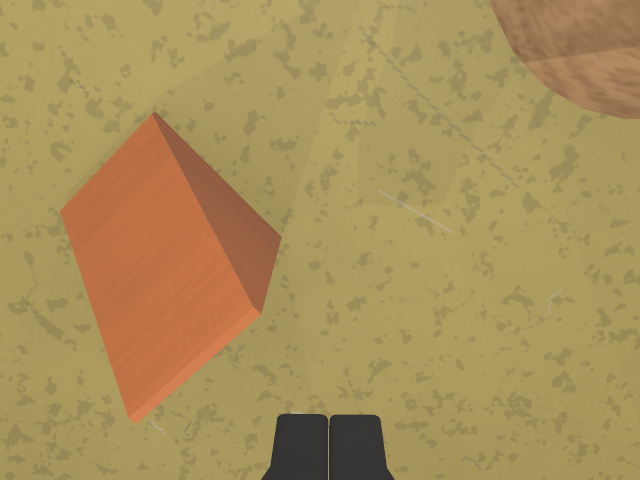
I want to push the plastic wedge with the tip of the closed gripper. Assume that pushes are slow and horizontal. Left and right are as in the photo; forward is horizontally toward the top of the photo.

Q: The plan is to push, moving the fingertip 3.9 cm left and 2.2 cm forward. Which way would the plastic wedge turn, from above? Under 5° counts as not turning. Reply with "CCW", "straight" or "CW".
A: CW
